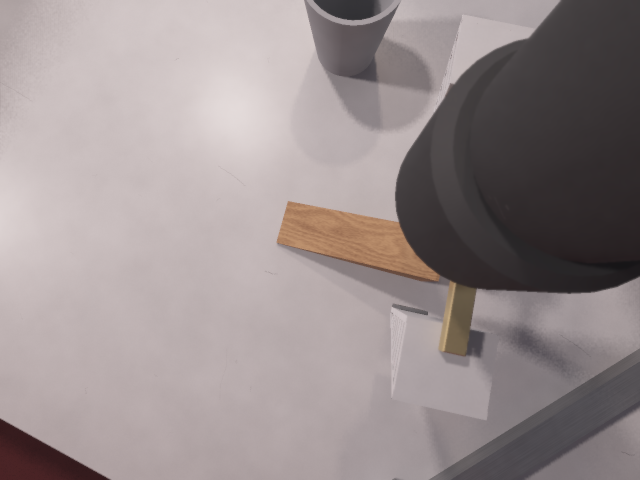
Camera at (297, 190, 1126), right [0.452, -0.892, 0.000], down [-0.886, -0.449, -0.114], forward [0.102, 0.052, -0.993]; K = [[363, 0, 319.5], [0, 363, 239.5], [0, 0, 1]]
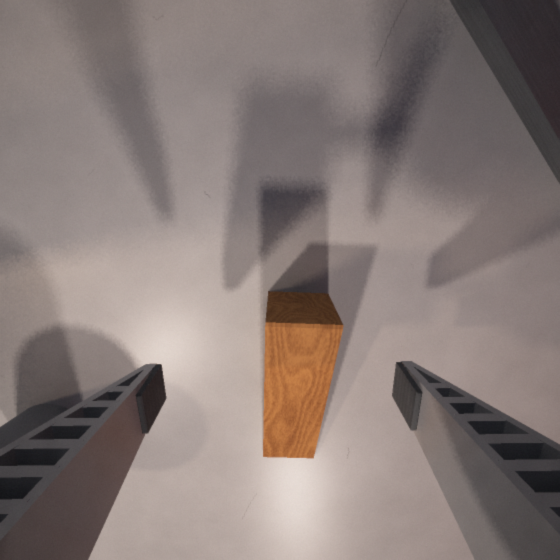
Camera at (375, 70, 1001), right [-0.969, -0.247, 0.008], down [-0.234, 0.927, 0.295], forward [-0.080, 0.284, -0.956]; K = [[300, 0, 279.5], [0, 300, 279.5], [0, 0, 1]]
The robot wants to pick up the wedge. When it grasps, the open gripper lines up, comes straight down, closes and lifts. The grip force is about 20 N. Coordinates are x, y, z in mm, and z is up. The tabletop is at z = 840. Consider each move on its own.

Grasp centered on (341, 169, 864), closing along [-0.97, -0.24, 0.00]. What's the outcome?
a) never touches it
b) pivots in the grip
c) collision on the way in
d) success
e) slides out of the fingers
d

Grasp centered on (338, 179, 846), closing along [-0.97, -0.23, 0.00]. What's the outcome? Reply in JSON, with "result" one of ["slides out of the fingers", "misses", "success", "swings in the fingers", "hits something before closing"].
{"result": "success"}
